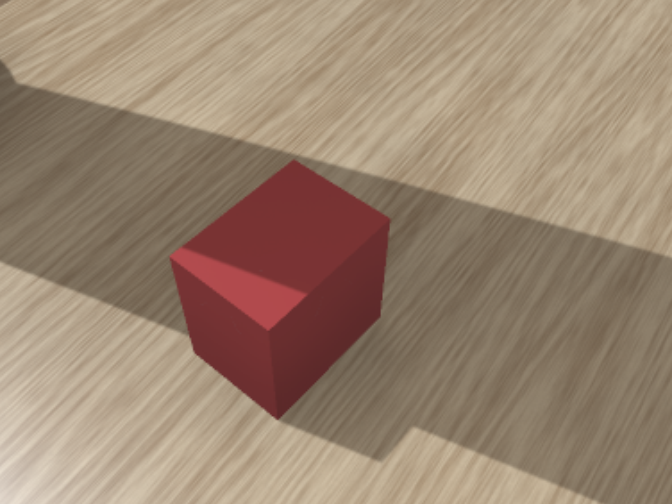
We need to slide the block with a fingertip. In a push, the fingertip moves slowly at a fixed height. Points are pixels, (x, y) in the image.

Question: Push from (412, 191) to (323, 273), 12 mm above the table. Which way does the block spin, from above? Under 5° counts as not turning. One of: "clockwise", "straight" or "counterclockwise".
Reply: straight
